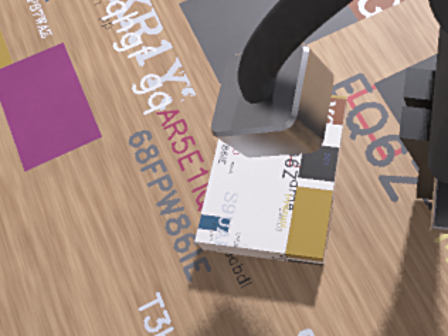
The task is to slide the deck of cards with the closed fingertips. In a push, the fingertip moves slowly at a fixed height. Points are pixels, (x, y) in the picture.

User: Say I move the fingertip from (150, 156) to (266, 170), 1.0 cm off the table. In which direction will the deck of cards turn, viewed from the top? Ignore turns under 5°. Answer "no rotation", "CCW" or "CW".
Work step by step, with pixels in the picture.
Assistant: In the picture, it goes mostly right.
The center of mass is at (276, 171).
The push's line passes through the center of mass.
Pushing right, through the center of mass, slides it with almost no turn.
Answer: no rotation
